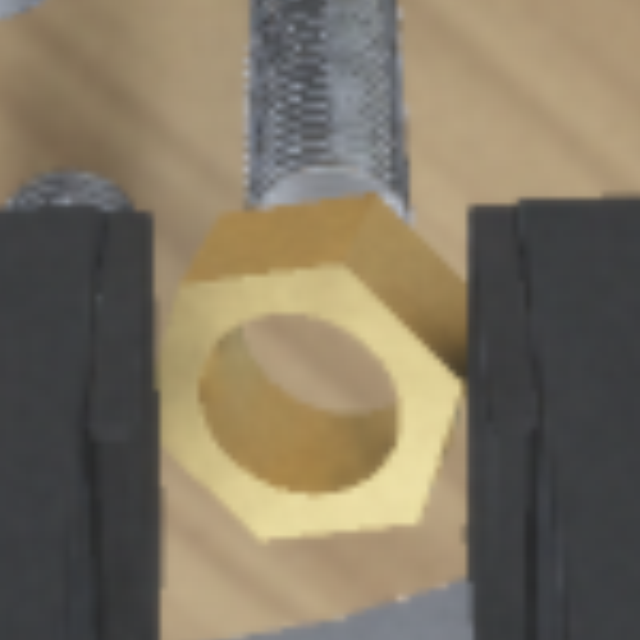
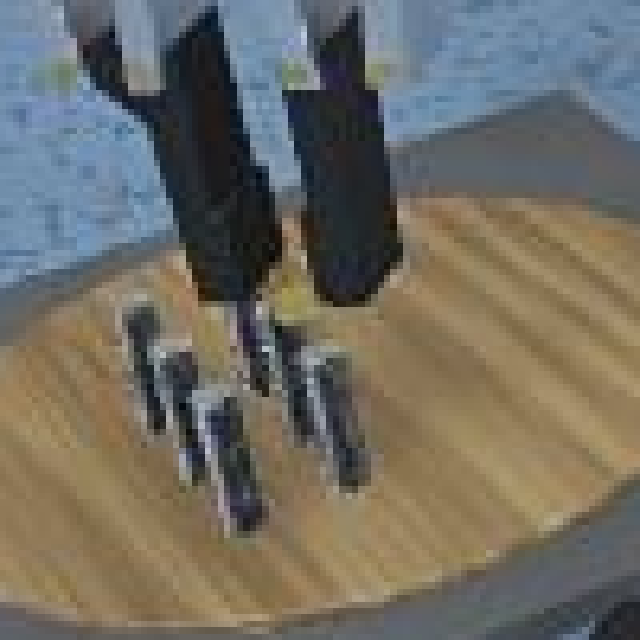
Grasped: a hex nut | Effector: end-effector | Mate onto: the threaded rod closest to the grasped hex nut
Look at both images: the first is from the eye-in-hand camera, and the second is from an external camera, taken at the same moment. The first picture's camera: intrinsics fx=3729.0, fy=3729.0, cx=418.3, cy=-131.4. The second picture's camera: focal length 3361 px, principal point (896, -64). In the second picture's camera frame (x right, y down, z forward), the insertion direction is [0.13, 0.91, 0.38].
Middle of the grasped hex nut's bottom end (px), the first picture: (337, 326)
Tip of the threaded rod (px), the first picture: (329, 240)
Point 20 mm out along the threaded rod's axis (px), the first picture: (334, 477)
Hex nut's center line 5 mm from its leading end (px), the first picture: (309, 383)
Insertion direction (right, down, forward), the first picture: [-0.03, -0.41, 0.91]
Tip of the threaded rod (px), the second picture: (320, 351)
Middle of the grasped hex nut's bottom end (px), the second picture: (313, 305)
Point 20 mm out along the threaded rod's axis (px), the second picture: (297, 249)
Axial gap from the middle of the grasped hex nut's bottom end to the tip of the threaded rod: 8.8 mm
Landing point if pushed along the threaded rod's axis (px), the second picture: (323, 349)
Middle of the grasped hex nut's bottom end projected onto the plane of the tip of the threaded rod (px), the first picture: (335, 228)

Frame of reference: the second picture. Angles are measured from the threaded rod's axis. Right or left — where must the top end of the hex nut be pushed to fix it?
It must be pushed to the right.

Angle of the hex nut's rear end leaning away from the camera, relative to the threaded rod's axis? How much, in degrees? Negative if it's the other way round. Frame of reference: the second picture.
8

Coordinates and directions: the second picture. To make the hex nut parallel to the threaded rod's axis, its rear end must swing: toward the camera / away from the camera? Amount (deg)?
Toward, 8°

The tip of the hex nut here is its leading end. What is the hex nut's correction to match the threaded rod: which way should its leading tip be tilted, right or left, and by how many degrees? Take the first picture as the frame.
Left, 15 degrees

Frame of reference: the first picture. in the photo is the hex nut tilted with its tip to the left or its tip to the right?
right
